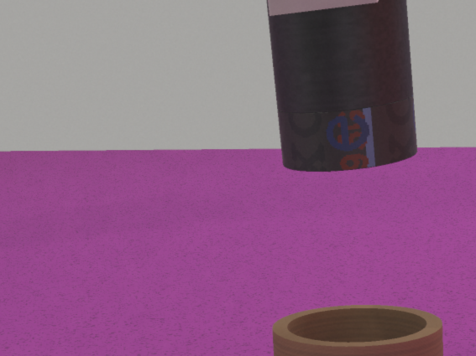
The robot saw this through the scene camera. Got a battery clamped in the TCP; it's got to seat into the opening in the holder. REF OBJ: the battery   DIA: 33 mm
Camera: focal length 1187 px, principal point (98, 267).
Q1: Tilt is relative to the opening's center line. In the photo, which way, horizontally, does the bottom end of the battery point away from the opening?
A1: Right

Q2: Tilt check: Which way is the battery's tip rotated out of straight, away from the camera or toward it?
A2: The tip is rotated 3° away from the camera.

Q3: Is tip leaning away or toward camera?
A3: away
